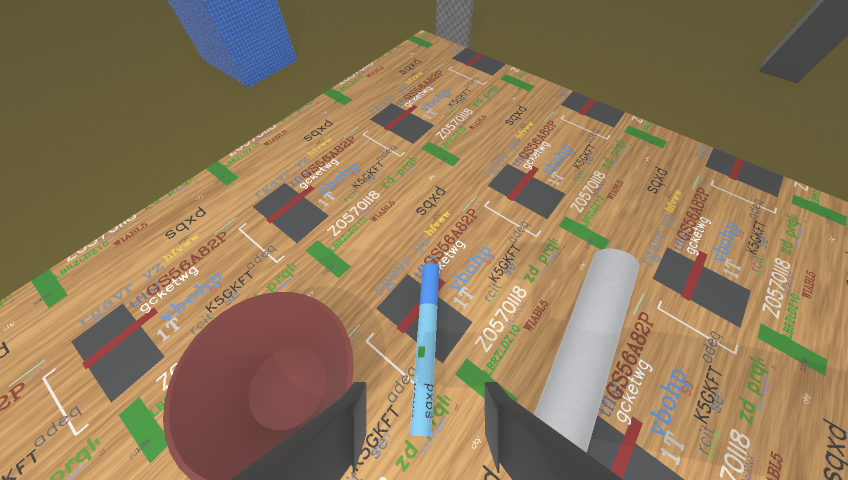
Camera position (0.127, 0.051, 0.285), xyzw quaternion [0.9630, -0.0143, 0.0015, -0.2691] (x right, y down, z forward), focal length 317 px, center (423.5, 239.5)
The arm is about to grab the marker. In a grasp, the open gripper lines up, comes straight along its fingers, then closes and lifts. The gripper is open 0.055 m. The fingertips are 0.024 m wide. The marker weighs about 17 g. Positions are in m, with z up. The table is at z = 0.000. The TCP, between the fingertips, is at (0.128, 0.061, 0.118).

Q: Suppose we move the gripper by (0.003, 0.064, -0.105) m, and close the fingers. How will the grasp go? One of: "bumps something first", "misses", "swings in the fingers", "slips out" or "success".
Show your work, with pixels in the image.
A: Open fingertips: (394, 330) and (459, 330)
Their height above the table: 0.014 m
Way in: clear.
The fingers overlap it by 0.010 m from their tips.
Width at the pads: 0.015 m
Once gripped, the pads press on it about 5° from head-on.
Weight: about 17 g
Center of mass: (426, 339)
The pads can hold that.
Answer: success
